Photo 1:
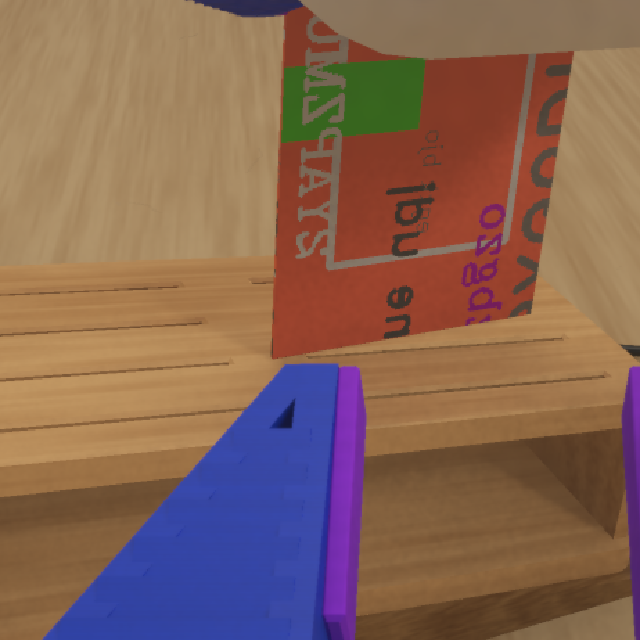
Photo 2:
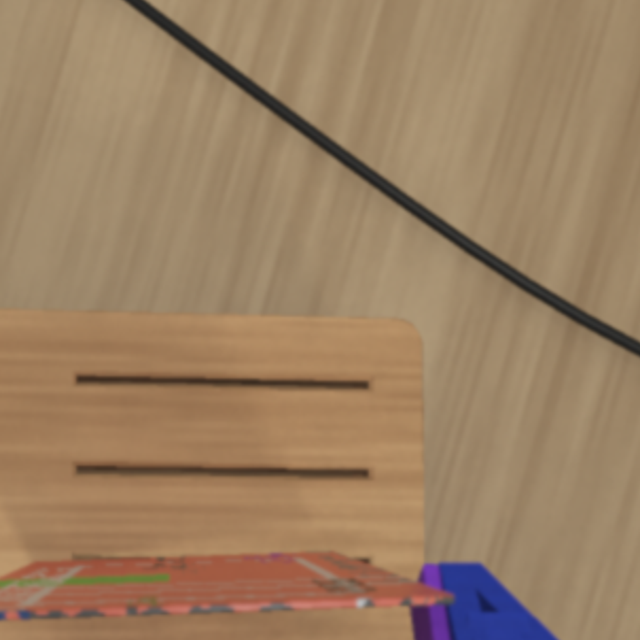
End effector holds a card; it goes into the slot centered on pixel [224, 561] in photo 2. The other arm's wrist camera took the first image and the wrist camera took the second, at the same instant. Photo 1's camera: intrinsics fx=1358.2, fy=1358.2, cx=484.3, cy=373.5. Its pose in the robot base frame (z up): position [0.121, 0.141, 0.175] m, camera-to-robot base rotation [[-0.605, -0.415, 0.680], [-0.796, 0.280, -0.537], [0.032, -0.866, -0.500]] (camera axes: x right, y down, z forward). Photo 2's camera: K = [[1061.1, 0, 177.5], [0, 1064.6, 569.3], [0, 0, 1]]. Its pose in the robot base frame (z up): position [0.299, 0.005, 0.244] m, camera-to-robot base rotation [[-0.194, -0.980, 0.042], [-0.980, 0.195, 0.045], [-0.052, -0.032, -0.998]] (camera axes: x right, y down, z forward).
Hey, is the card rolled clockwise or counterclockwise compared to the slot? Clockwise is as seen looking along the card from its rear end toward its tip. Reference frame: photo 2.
Counterclockwise
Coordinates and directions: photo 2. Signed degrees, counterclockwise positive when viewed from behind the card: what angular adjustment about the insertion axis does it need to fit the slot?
-2
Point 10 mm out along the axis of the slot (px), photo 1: (449, 298)
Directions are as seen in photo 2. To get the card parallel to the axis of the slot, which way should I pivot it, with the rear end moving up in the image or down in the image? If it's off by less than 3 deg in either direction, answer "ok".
Up
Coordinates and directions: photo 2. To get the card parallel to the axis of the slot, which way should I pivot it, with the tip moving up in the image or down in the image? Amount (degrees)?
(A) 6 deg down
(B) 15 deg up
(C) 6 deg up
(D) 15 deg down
A
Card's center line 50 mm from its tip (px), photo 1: (432, 87)
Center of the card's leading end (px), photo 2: (183, 558)
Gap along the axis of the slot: 2.5 mm
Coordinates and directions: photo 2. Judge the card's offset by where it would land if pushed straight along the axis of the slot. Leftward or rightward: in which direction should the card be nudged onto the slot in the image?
Rightward
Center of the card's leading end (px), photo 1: (406, 335)
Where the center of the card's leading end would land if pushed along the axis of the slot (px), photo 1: (404, 347)
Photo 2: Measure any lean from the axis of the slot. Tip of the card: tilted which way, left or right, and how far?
5° to the right
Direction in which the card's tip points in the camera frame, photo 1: [-0.12, 0.82, 0.56]
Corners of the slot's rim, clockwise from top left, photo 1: (310, 352), (558, 334), (562, 338), (313, 356)
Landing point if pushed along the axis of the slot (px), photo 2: (182, 559)
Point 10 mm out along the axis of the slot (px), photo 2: (232, 559)
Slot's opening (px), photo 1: (442, 345)
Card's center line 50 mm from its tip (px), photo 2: (184, 580)
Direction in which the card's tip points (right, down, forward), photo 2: [0.00, -0.07, 1.00]
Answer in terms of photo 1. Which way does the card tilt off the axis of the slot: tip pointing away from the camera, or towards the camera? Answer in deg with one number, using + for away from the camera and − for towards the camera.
7
